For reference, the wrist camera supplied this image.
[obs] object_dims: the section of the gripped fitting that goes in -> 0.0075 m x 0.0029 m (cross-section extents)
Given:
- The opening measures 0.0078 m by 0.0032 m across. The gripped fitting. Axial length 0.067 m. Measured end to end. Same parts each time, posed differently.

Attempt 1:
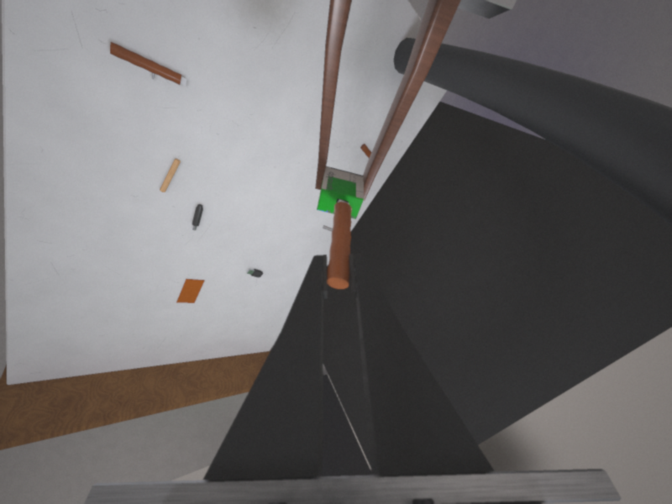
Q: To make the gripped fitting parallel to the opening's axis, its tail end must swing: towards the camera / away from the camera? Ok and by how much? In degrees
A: 0.0°
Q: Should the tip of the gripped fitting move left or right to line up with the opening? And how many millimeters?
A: 0.8 mm left
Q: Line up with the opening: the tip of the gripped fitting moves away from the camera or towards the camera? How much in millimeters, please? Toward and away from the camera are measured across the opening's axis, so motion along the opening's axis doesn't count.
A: 1.5 mm away
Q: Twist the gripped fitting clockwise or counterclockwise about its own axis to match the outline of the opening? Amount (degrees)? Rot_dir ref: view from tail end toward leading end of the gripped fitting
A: 10.5° counterclockwise
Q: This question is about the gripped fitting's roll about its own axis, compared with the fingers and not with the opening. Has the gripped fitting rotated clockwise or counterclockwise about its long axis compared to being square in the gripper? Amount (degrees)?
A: 25.3° clockwise
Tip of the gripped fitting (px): [343, 202]

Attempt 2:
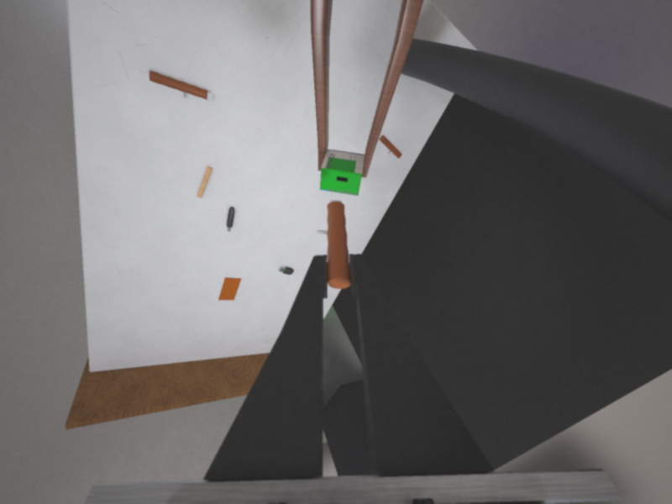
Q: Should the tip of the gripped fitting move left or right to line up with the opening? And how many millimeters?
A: 1.0 mm right
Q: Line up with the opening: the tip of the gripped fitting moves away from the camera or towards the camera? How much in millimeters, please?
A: 4.6 mm towards
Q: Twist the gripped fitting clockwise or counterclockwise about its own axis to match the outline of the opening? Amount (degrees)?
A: 1.6° counterclockwise
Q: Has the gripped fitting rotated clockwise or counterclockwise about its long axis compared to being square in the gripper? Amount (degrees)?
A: 8.0° clockwise
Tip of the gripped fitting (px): [335, 201]

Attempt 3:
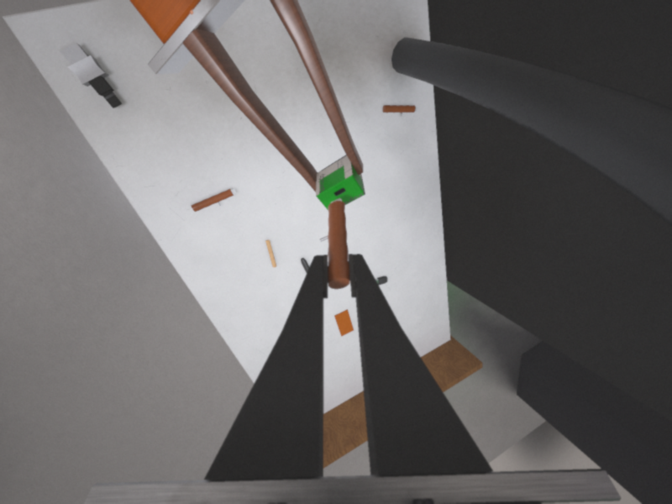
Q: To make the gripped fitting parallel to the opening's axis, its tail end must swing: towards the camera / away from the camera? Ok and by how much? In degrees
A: 0.1° away
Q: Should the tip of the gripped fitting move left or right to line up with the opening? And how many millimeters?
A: 2.7 mm right
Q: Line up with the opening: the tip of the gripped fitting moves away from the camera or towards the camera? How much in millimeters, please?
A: 2.6 mm towards
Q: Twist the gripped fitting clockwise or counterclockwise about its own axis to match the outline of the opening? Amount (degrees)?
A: 3.7° counterclockwise
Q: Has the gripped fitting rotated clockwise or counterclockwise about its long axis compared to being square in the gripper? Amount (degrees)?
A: 28.1° counterclockwise
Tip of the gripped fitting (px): [336, 201]

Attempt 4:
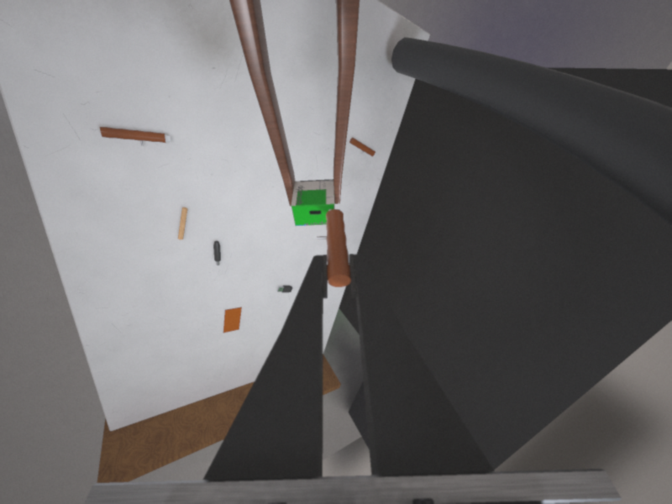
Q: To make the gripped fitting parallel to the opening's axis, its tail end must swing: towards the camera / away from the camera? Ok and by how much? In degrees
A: 8.0° away
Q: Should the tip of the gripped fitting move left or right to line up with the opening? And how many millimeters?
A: 13.1 mm left
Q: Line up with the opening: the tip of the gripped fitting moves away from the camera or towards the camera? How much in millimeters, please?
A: 1.7 mm away
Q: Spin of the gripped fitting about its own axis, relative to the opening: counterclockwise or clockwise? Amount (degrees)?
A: 1.2° clockwise
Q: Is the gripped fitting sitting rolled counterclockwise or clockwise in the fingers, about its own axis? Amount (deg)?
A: 0.1° counterclockwise
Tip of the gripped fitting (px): [334, 211]

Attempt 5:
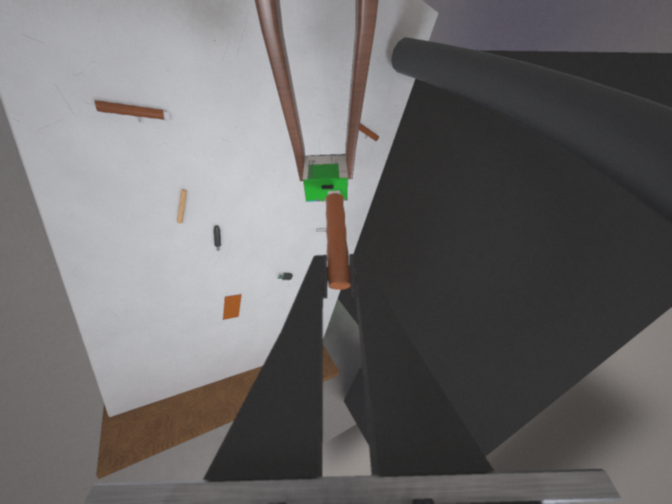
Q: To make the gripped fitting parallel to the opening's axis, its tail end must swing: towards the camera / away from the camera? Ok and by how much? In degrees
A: 6.4° towards
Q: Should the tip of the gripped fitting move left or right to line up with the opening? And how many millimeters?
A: 4.0 mm left
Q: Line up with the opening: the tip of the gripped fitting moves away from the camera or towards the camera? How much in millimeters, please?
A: 0.2 mm towards
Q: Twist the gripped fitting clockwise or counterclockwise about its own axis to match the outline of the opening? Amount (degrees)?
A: 0.3° counterclockwise
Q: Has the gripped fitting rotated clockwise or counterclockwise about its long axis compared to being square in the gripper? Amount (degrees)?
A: 0.1° clockwise
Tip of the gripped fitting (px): [334, 192]
